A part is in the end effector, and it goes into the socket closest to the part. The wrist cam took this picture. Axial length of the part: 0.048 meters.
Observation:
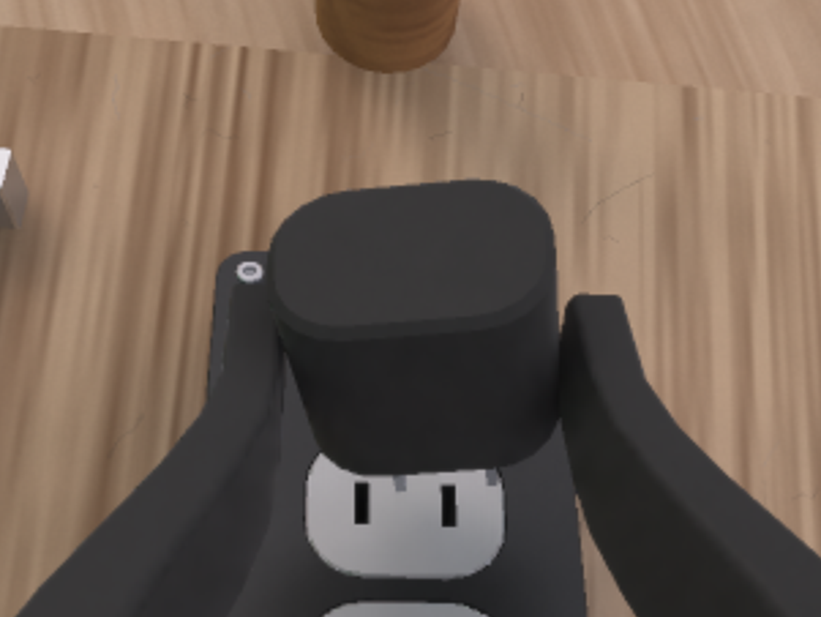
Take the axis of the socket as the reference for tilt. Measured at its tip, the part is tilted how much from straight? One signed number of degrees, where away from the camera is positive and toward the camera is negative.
+2°
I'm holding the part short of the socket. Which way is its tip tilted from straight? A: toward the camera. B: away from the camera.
B
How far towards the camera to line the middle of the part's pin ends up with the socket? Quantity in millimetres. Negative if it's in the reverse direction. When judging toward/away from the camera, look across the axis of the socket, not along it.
+1.6
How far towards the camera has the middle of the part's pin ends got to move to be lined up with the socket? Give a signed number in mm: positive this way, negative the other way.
+1.6
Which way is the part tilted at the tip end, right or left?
Right
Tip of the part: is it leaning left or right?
Right.
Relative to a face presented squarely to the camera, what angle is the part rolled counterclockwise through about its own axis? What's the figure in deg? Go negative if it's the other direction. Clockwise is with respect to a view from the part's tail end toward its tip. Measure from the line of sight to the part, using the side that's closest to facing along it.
-7
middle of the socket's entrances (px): [405, 504]
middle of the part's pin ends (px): [446, 470]
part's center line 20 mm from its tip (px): [432, 392]
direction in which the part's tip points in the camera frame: [0.11, 0.54, 0.84]
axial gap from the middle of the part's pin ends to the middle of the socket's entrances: 8.9 mm
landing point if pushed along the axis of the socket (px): [440, 500]
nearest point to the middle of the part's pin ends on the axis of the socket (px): [410, 473]
